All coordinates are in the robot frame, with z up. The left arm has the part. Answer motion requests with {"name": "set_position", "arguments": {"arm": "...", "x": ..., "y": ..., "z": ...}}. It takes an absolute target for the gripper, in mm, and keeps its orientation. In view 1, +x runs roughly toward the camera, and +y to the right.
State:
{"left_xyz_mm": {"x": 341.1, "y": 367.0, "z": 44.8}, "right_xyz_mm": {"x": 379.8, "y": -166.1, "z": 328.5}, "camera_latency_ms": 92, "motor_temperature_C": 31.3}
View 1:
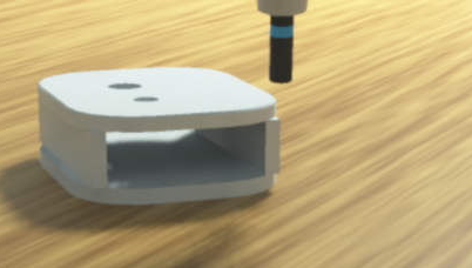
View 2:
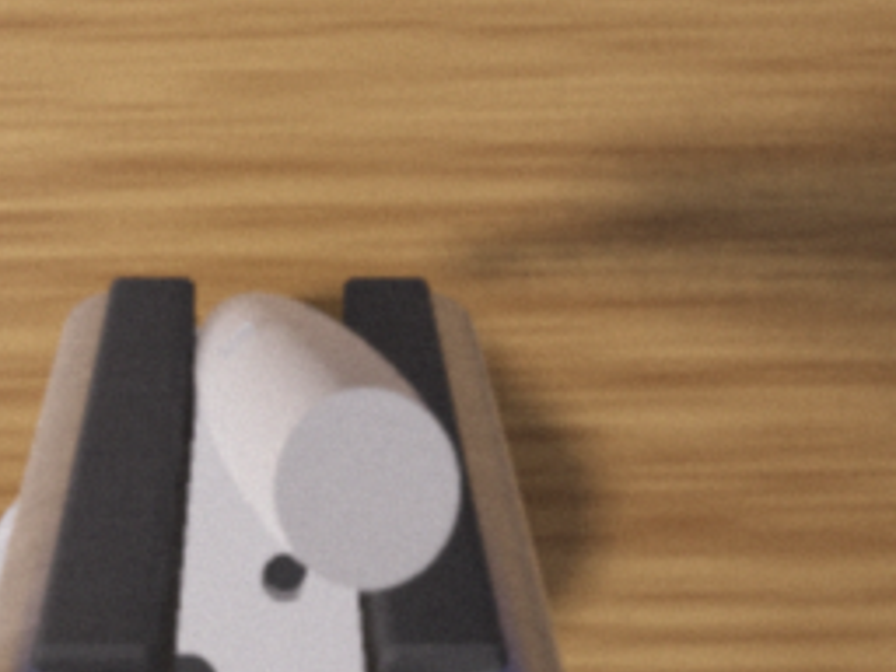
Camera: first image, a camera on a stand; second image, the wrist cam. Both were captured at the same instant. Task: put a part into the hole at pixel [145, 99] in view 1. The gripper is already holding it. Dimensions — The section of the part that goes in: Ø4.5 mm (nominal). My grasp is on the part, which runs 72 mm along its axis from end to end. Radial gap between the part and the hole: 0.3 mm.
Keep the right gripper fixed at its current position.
{"name": "set_position", "arguments": {"arm": "right", "x": 379.8, "y": -166.1, "z": 328.5}}

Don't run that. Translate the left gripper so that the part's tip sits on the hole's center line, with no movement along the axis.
{"name": "set_position", "arguments": {"arm": "left", "x": 336.1, "y": 340.3, "z": 44.8}}
